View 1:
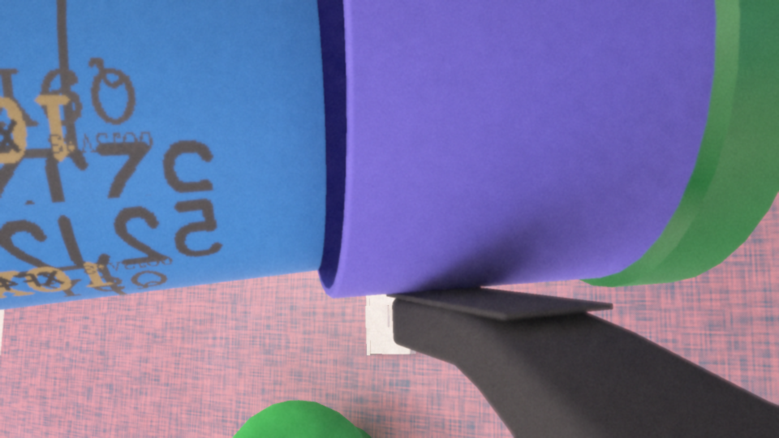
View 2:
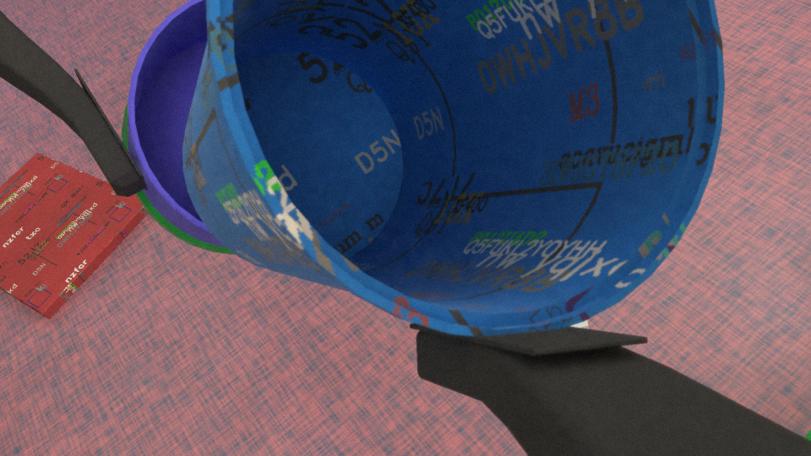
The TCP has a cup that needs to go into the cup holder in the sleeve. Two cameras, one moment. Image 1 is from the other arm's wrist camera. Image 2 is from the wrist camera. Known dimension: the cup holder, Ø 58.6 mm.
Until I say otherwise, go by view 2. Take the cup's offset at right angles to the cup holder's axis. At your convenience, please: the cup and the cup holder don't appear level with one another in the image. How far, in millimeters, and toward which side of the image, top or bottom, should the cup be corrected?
Toward the top, 10.4 mm
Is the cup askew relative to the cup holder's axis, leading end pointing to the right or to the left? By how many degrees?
left, 1°
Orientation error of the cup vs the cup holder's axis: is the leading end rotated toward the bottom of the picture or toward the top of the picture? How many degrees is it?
0°
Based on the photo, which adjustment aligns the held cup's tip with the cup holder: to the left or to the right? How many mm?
left, 7.3 mm
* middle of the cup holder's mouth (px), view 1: (314, 73)
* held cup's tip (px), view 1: (304, 98)
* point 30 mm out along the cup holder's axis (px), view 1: (78, 76)
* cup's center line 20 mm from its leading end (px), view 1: (169, 102)
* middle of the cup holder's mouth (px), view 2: (269, 114)
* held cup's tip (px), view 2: (300, 160)
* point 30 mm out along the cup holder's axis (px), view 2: (299, 84)
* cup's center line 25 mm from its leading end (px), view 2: (330, 144)
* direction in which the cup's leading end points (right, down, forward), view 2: [-0.38, 0.05, 0.92]
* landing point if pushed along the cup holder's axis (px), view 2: (300, 161)
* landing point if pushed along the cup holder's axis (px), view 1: (307, 98)
